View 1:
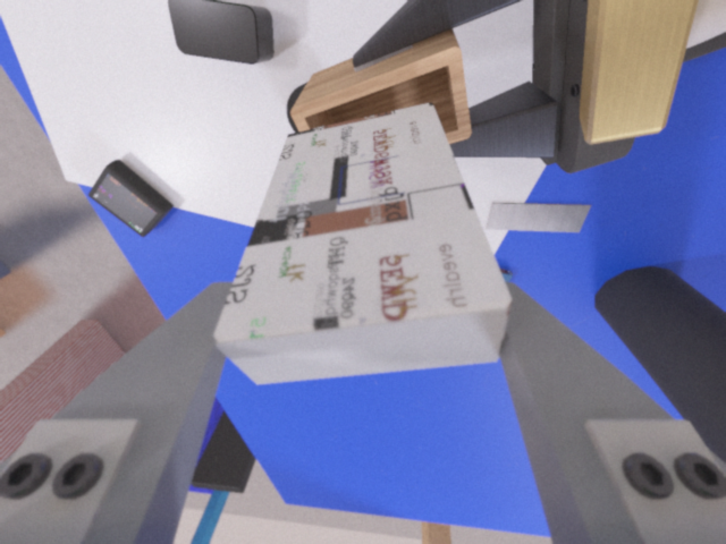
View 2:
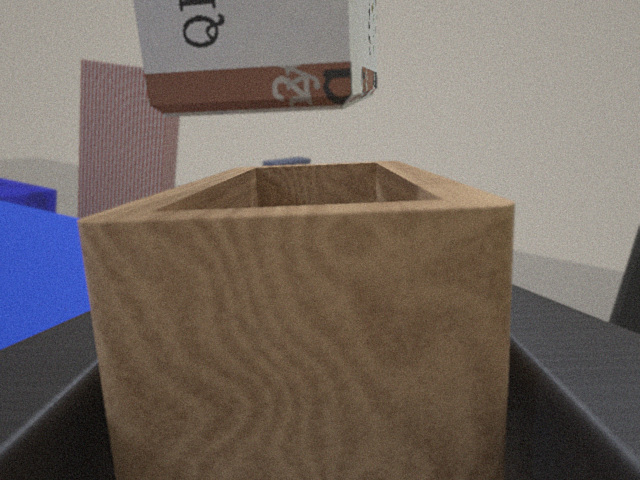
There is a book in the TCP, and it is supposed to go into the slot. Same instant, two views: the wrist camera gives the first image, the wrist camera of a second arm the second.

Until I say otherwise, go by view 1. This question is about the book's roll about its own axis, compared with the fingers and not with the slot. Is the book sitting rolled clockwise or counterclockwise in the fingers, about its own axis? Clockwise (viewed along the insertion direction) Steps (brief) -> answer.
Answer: Across its tip, its midline runs from (298, 156) to (431, 129)
Square in the fingers, that would run from (295, 143) to (431, 143)
So it's rolled about 12° counterclockwise
So: Counterclockwise

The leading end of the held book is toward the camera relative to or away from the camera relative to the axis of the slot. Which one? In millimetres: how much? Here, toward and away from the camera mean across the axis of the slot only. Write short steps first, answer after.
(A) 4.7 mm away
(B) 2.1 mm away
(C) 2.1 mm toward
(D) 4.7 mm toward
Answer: View 1: tip at (363, 143), slot at (380, 123)
View 2: tip at (301, 102), slot at (309, 177)
Let g be the gap along the axis, d the offset away from view 1's camera, and s the offset to the right in view 1
s ≈ -6.2 mm
In view 1 it looks 8.8 mm out along the axis: 0.4 g + 0.91 d + 0.04 s = 8.8
In view 2 it looks 12.5 mm out along the axis: 1.0 g + 0.04 d - 0.07 s = 12.5
Solving: g = 11.9 mm, d = 4.7 mm
So: A

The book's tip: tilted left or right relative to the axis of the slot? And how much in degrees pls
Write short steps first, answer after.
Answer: Tip at (363, 143)
50 mm back along its center line: (363, 211)
If it were straight, that would be at (349, 214)
The difference has a component of 13.3 px right
At about 2.99 px/mm, that's 13.3 / 2.99 = 4.4 mm
Its tail end leans asin(4.4 / 50) = 5° that way, so its tip points left
So: Left, 5°

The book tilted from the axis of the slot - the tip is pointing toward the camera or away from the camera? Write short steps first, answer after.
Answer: Tip at (363, 143)
50 mm back along its center line: (363, 211)
If it were straight, that would be at (349, 214)
The difference has a component of 5.0 px toward the camera
At about 2.36 px/mm, that's 5.0 / 2.36 = 2.1 mm
Its tail end leans asin(2.1 / 50) = 2° that way, so its tip points away from the camera
So: Away

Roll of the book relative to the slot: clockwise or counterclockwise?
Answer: Clockwise
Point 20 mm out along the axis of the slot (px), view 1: (377, 145)
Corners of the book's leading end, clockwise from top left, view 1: (290, 134), (430, 103), (433, 152), (306, 177)
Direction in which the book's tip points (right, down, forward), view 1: [0.00, -0.73, 0.68]
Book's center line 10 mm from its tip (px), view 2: (297, 38)
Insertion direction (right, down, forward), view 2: [0.04, 0.98, 0.21]
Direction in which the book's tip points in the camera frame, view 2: [0.05, 0.95, 0.30]
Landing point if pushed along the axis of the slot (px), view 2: (305, 173)
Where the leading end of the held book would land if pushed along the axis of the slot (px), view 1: (365, 131)

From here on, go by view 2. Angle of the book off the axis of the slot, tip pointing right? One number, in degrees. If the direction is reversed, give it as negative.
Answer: 1

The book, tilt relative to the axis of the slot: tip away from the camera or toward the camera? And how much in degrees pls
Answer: Away, 6°

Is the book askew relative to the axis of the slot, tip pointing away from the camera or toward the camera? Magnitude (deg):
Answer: Away, 6°
